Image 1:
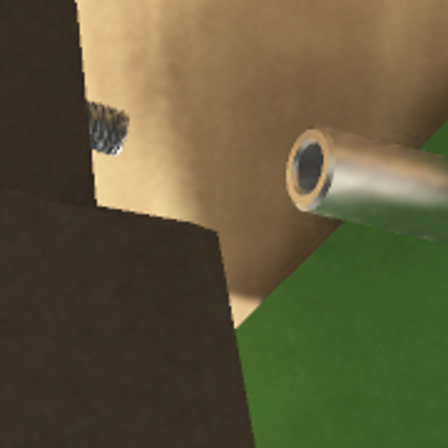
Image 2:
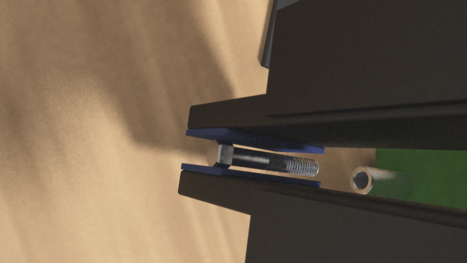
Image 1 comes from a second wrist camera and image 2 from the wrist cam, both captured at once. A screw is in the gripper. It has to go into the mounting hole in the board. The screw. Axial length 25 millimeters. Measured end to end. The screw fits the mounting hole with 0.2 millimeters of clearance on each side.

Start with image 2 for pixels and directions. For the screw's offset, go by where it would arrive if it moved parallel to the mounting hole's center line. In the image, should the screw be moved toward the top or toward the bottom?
Bottom
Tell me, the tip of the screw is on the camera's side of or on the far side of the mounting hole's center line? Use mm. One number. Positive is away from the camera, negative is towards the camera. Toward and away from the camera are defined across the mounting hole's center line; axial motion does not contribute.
-2.1
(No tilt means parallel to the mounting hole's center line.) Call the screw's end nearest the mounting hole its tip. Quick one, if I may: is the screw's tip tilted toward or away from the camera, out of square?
Toward
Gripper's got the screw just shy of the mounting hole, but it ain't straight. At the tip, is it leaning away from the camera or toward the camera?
Toward
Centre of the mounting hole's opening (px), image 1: x=306, y=167
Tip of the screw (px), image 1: x=120, y=134
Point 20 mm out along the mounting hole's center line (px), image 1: x=91, y=116
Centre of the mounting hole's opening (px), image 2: x=360, y=180
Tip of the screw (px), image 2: x=313, y=168
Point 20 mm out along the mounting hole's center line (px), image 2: x=300, y=171
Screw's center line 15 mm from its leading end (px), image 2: x=255, y=159
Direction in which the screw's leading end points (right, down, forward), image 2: [0.89, 0.16, 0.42]
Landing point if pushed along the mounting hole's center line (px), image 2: x=367, y=176
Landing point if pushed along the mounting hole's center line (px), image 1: x=317, y=180
